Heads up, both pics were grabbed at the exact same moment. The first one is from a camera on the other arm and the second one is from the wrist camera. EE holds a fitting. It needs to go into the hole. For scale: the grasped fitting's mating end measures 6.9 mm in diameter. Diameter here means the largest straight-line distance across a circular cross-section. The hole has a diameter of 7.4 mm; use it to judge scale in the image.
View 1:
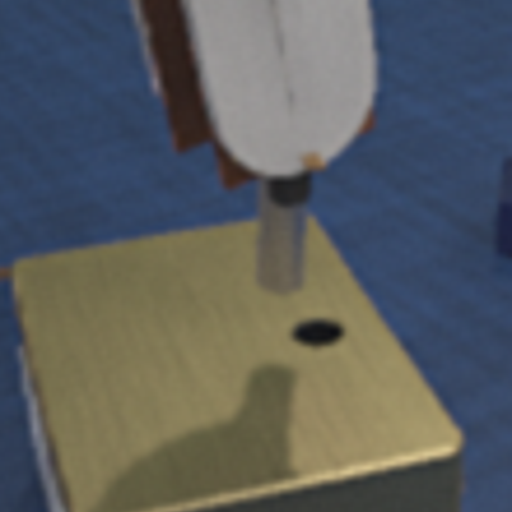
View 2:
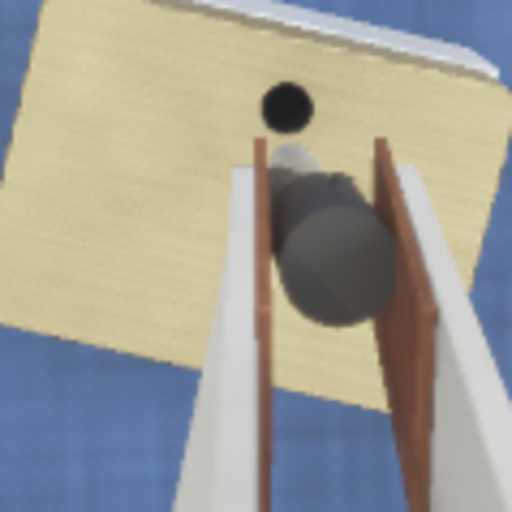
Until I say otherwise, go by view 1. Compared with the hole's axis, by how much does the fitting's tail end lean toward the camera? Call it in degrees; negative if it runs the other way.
1
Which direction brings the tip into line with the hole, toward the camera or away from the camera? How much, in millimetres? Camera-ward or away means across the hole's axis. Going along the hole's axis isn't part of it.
away, 3.1 mm
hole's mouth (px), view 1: x=317, y=332
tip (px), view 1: x=280, y=282
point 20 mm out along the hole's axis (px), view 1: x=314, y=214
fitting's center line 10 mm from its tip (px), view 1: x=281, y=221
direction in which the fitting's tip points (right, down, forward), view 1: [-0.12, 0.84, 0.54]
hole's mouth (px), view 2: x=286, y=108
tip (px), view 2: x=291, y=166
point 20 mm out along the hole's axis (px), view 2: x=294, y=139
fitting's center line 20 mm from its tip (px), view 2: x=308, y=201
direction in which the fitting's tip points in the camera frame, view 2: [-0.07, -0.03, 1.00]
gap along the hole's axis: 10.7 mm
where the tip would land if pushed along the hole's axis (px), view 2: x=287, y=149
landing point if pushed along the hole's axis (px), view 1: x=283, y=344
